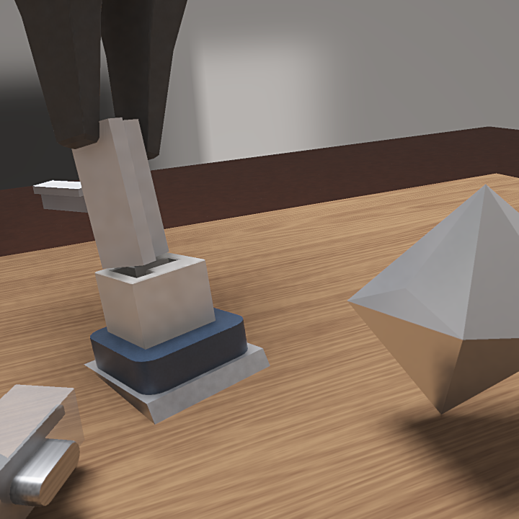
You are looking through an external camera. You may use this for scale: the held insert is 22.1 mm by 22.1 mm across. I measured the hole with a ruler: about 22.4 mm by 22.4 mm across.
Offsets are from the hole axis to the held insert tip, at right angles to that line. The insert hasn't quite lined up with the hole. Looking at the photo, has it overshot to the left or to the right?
It has overshot to the left.
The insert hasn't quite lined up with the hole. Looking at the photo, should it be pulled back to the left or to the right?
It should be pulled back to the right.
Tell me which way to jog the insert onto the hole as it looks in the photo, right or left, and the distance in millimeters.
Right, 1.9 millimeters
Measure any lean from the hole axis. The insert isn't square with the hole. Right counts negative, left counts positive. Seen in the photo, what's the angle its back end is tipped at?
2°
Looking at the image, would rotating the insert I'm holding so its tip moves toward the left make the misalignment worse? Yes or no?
No
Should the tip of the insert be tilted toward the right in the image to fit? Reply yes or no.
no
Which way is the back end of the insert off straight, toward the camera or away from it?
Away from the camera, by 5°.
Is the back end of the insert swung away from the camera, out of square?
Yes
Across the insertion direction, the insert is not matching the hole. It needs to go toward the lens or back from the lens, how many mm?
Toward the lens, 2.8 mm.
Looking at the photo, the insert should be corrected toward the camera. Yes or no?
Yes
